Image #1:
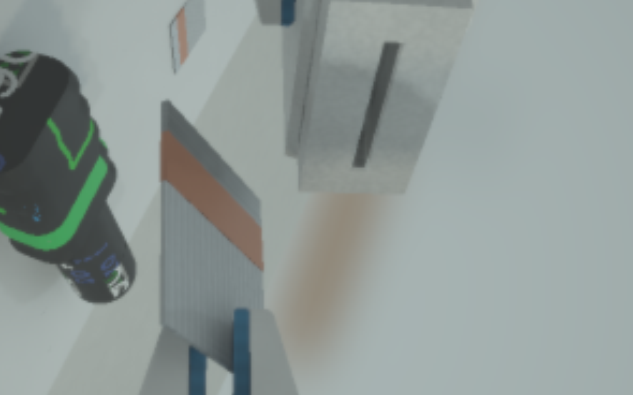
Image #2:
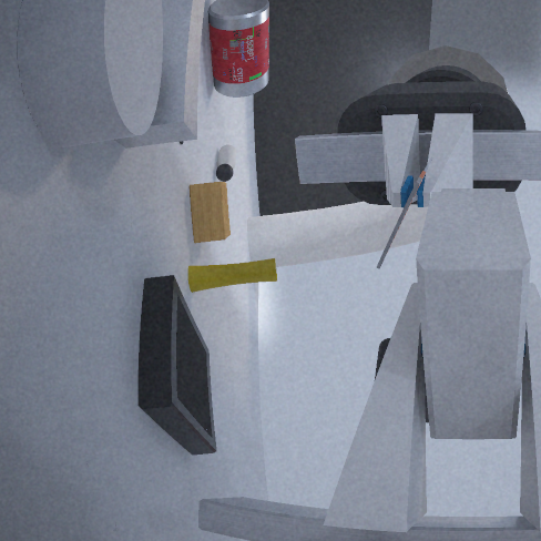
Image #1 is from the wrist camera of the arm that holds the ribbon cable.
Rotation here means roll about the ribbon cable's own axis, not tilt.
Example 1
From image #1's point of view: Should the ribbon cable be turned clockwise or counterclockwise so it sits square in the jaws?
Clockwise
